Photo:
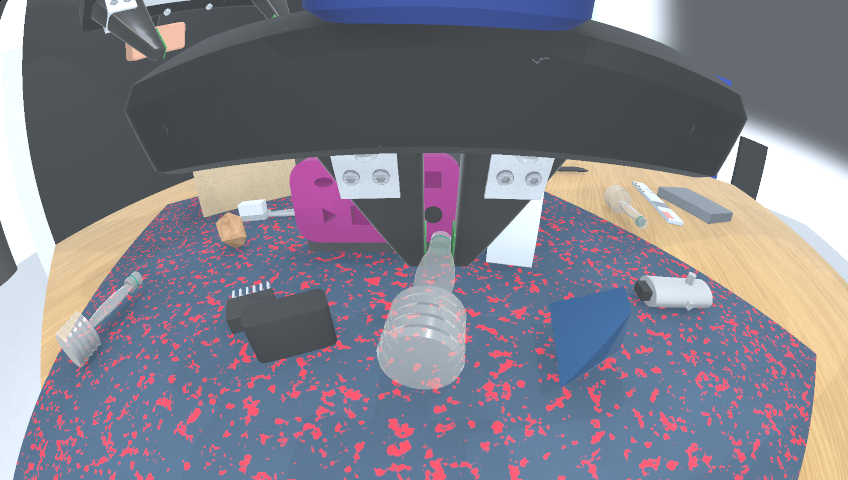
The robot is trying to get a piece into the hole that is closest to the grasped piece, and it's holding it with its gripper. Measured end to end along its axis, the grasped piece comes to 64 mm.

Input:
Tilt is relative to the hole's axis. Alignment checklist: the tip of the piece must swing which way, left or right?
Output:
left
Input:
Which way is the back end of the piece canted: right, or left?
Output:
It's canted left.
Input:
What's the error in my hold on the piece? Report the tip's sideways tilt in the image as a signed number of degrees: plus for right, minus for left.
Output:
6.6°
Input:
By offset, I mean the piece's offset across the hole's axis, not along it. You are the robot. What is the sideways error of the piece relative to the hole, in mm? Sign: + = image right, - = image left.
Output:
+2.8 mm
